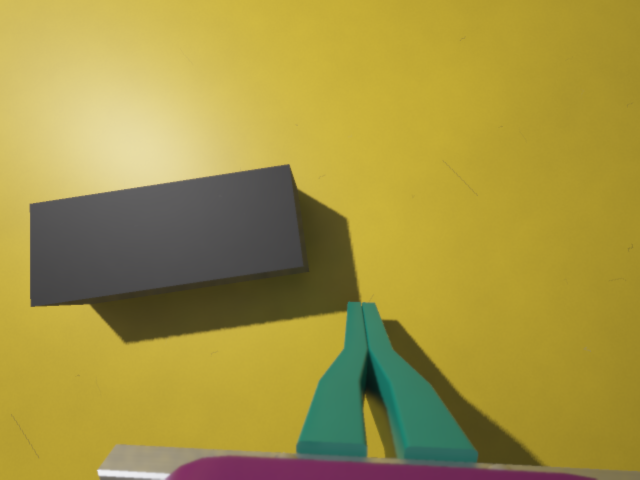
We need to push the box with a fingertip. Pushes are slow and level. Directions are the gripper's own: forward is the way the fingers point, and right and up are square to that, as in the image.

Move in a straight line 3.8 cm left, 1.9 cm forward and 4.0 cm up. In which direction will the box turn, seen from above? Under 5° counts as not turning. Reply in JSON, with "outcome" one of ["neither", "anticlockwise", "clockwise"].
{"outcome": "anticlockwise"}
